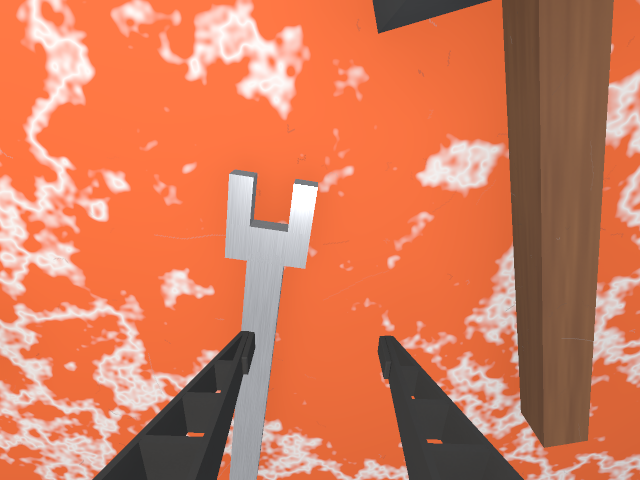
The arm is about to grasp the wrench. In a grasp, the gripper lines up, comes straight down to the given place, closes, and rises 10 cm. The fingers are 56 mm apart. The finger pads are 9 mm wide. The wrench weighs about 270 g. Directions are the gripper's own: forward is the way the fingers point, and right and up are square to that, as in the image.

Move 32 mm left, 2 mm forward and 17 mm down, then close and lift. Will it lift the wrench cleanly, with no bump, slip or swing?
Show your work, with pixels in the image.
Open fingertips: (190, 363) and (307, 367)
Their height above the table: 18 mm
Way in: clear.
Between the pads: nothing. They close 8 mm short of it.
Answer: No
